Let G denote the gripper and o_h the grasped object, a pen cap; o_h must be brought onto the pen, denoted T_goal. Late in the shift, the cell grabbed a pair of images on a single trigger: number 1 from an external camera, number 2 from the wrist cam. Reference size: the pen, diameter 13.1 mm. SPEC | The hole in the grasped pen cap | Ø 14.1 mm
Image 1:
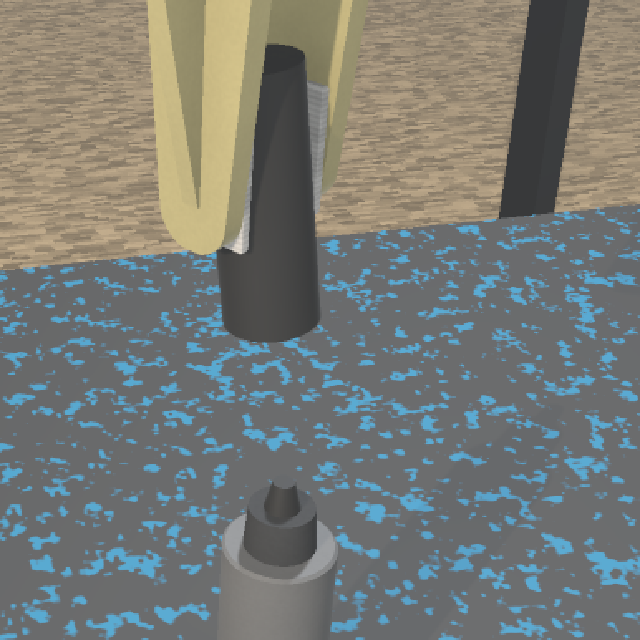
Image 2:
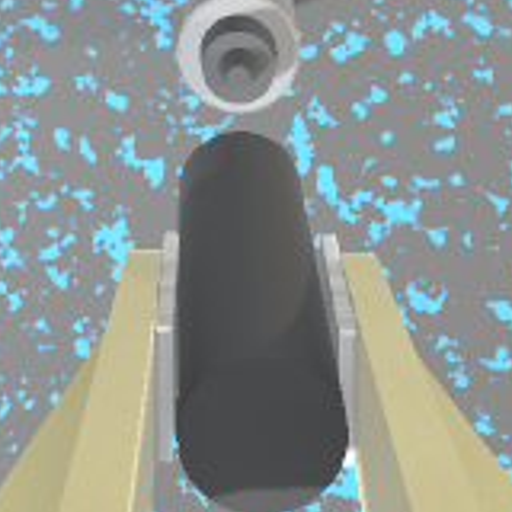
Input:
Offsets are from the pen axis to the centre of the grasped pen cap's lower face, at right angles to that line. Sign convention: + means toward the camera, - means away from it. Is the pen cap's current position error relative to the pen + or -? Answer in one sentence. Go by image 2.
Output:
The error is -.
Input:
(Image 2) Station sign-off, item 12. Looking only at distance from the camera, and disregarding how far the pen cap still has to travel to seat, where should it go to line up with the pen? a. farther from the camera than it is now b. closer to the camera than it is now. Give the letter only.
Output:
b
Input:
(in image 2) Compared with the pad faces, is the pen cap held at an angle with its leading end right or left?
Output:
Left
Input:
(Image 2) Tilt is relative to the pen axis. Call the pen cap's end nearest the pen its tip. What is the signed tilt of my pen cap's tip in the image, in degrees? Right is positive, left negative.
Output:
-3°
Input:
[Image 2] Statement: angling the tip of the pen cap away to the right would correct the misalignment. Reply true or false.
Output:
true
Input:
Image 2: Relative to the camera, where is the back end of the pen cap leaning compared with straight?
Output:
Away from the camera
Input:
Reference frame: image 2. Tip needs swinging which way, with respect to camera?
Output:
Away from the camera.
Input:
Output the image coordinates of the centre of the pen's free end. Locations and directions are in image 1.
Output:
[284, 481]
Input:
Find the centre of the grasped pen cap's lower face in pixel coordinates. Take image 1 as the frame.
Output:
[271, 319]
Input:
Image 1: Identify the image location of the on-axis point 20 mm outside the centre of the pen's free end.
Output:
[290, 384]
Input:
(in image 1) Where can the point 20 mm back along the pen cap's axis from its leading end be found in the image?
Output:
[263, 207]
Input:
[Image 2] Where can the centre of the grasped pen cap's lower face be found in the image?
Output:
[239, 188]
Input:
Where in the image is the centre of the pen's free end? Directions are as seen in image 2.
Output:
[238, 78]
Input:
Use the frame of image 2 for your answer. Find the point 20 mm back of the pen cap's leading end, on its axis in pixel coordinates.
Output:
[248, 280]
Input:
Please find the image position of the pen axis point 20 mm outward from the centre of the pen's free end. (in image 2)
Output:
[238, 124]
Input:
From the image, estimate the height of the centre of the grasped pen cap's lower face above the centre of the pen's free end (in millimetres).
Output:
31
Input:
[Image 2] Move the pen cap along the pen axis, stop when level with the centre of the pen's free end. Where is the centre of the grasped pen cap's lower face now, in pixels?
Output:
[239, 107]
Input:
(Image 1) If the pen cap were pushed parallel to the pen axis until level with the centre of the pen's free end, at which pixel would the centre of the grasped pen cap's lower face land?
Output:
[262, 471]
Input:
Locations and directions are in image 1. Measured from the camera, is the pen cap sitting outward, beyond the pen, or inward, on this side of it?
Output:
Outward
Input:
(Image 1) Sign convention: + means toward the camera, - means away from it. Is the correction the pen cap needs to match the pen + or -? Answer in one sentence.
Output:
The correction is +.
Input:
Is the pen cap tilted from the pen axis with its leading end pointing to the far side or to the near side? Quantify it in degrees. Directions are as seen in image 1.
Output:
2 degrees to the near side
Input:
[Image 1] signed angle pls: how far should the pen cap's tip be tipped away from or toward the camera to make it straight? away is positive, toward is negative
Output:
+2°
